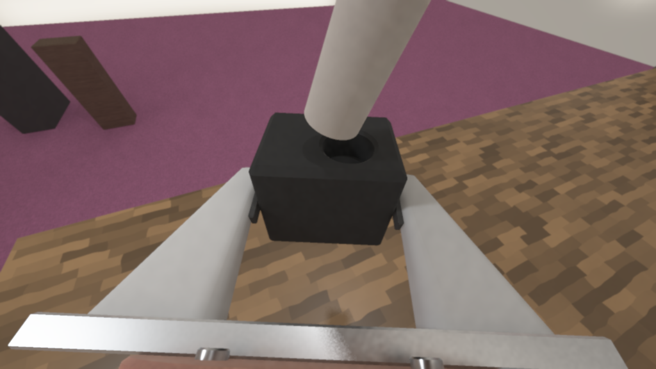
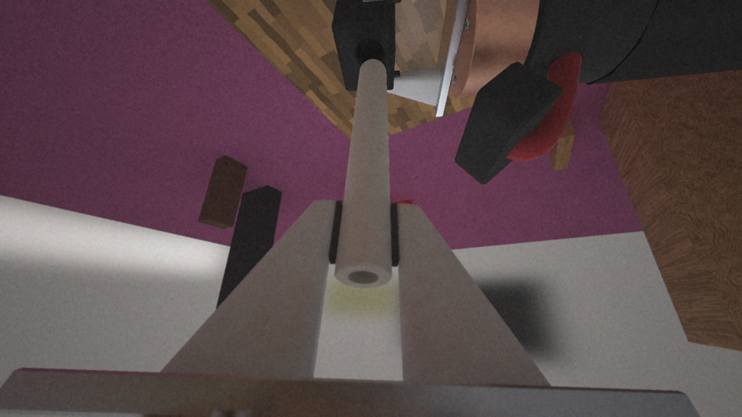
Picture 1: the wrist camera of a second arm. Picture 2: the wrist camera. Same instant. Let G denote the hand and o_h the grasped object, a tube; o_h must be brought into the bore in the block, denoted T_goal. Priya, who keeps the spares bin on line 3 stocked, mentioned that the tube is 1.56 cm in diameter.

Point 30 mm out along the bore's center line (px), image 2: (365,93)
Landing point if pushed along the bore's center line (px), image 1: (331,147)
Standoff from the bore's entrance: 9 mm
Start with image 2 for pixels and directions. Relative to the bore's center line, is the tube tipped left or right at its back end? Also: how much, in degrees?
Right, 1 degree
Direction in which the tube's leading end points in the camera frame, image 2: [0.03, -0.78, 0.63]
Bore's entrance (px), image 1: (348,144)
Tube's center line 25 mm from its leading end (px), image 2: (371,94)
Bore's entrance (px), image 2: (369,53)
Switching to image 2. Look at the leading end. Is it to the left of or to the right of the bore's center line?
Right
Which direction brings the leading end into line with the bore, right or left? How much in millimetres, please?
Left, 3 mm
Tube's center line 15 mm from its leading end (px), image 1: (355,64)
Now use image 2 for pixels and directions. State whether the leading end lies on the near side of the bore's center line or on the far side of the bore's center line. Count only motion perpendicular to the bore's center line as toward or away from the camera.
Far side
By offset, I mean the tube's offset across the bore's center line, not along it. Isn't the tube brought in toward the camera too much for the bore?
No
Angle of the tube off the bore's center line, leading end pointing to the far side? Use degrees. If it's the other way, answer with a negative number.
17
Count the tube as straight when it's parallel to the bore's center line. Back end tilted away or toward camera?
toward
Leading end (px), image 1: (332,119)
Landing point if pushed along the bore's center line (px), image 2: (373,62)
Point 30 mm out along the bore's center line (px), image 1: (362,26)
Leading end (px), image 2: (372,73)
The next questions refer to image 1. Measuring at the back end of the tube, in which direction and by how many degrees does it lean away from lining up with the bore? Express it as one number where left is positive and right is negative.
-17°
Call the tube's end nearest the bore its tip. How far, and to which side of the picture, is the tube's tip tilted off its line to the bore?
17° to the left
